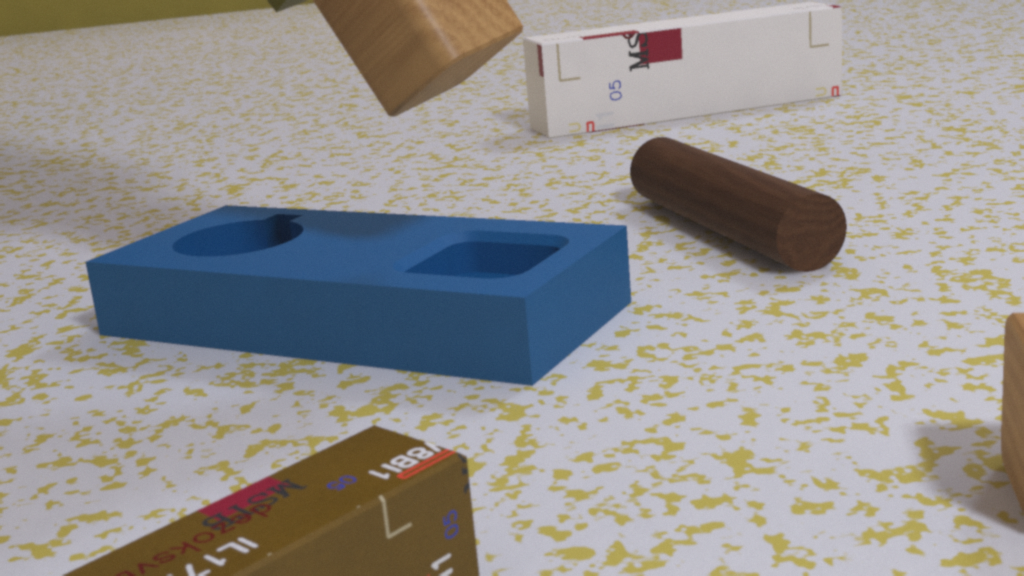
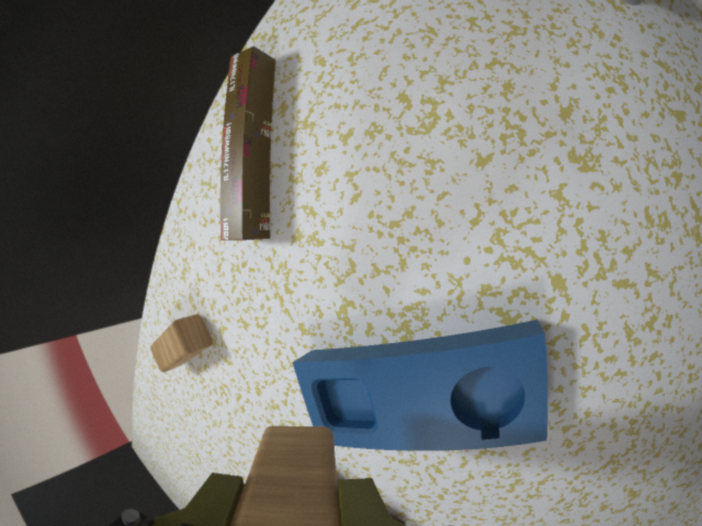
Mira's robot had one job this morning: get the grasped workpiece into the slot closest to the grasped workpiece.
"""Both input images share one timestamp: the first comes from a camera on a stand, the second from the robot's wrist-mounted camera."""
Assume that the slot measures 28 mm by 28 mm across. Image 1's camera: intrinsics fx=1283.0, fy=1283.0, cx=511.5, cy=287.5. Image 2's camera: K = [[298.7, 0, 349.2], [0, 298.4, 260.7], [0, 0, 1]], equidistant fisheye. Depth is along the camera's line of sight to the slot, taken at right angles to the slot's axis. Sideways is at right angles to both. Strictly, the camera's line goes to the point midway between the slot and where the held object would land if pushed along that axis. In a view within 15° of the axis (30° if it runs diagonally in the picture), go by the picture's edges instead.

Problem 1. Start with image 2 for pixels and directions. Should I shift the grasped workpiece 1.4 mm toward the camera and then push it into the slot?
No. That move goes the wrong way. Tilt the grasped workpiece's rear end 20 deg left and 26 deg away from the camera, pivoting on its leading end. Turn it 13 deg counterclockwise, as seen from its rear end. Shift the grasped workpiece 1.4 mm away from the camera. Then push it straight in.

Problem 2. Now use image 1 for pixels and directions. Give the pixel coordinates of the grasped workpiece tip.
[457, 74]

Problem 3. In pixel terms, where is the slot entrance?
[482, 253]

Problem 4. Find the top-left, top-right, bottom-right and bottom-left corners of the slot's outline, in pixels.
[392, 268], [457, 231], [567, 238], [509, 276]

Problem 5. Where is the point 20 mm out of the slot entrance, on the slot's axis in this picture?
[473, 162]

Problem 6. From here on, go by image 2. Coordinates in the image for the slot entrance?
[343, 407]

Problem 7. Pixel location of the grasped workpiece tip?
[299, 453]

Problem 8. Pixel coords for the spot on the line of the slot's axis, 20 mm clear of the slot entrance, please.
[322, 429]

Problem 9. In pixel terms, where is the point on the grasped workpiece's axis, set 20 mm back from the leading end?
[296, 485]

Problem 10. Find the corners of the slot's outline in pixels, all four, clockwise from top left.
[312, 382], [363, 381], [376, 431], [326, 428]

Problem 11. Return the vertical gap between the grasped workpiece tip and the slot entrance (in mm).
38.9 mm

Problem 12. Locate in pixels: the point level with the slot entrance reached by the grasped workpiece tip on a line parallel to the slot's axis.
[345, 405]

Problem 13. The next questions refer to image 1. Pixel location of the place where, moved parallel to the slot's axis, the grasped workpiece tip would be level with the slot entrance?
[475, 253]

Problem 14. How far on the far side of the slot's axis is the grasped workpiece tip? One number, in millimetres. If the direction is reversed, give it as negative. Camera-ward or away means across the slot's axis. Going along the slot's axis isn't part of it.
-0.1

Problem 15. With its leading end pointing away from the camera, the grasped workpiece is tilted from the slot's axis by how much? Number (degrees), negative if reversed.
-17

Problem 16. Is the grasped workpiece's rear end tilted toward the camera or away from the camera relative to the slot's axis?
away

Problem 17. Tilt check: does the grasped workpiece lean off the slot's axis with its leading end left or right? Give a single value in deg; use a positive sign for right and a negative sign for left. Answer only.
+28

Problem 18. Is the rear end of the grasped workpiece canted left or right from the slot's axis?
left
